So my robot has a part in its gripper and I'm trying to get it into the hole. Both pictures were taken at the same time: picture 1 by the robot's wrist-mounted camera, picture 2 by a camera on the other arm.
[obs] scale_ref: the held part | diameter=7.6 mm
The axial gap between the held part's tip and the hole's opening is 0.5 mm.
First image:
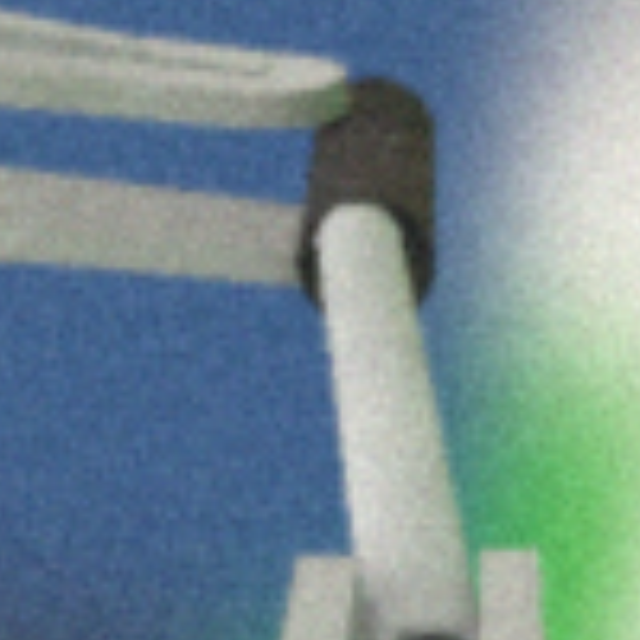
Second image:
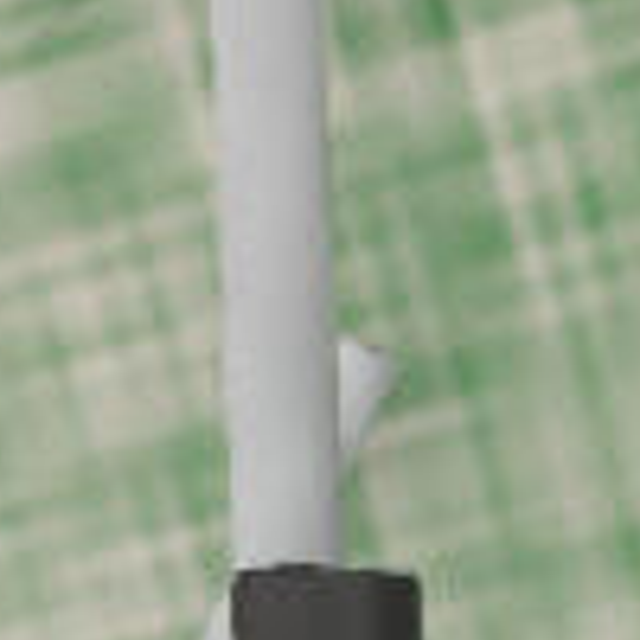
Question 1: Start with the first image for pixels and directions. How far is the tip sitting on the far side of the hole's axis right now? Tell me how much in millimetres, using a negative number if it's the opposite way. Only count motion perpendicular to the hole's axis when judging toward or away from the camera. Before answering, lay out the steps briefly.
The first image: tip at [359, 242], hole at [366, 264]
The second image: tip at [290, 574], hole at [325, 581]
Let g be the gap along the axis, d the offset away from the first image's camera, and s the offset to the right in the first image
s ≈ -0.8 mm
In the first image it looks -1.9 mm out along the axis: 0.33 g + 0.94 d = -1.9
In the second image it looks 0.5 mm out along the axis: 0.99 g + 0.02 d - 0.1 s = 0.5
Solving: g = 0.5 mm, d = -2.2 mm
Final answer: -2.2
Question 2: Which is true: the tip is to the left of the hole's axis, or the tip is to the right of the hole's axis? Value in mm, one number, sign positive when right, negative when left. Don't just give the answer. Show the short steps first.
Tip at [359, 242], hole at [366, 264]
Gap along the axis ≈ 0.5 mm
Pushed straight in, it lands at [359, 240]
Its miss has a component of 8.6 px left
Scale that way ≈ 10.84 px/mm
Offset = 8.6 / 10.84 = 0.8 mm
Final answer: -0.8
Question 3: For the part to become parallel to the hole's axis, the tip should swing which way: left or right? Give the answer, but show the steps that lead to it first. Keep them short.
Tip at [359, 242]
50 mm back along its center line: [394, 458]
If it were straight, that would be at [340, 457]
The difference has a component of 54.2 px right
At about 13.31 px/mm, that's 54.2 / 13.31 = 4.1 mm
Its back end leans asin(4.1 / 50) = 5° that way, so its tip points left
Final answer: Right
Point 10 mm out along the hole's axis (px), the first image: [363, 301]
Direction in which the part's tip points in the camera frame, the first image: [-0.20, -0.44, 0.87]
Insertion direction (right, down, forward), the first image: [-0.12, -0.44, 0.89]
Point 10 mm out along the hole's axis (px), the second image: [317, 433]
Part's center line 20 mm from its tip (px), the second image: [278, 284]
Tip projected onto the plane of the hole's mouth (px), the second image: [290, 581]
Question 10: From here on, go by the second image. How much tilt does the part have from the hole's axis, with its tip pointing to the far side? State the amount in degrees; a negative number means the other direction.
-5
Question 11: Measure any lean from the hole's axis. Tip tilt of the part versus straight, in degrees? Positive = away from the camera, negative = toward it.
-5°
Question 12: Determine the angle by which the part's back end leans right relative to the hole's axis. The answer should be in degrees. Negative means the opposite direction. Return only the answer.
1
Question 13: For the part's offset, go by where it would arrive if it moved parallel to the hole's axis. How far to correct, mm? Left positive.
-2.3 mm
